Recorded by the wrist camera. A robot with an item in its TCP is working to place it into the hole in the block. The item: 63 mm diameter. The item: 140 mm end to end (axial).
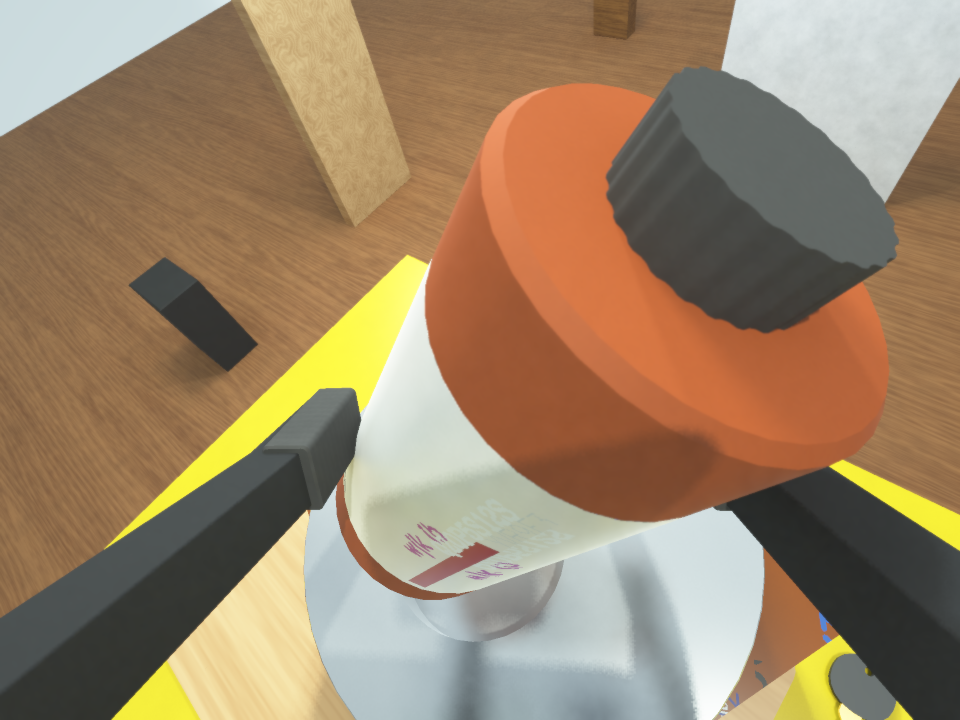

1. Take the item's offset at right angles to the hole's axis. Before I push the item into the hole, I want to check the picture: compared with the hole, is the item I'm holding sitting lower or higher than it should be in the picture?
higher

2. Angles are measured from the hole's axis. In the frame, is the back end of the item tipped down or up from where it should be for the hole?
down

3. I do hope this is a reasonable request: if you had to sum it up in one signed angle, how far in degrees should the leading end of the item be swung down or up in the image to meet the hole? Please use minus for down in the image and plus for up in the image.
-2°

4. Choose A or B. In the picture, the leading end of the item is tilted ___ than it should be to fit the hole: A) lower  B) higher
B

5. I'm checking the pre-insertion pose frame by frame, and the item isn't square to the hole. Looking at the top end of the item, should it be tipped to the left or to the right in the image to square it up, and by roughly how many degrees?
To the left, about 32°

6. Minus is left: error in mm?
-6 mm

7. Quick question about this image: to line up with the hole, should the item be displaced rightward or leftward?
It should be displaced rightward.

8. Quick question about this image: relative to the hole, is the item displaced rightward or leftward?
It's displaced leftward.
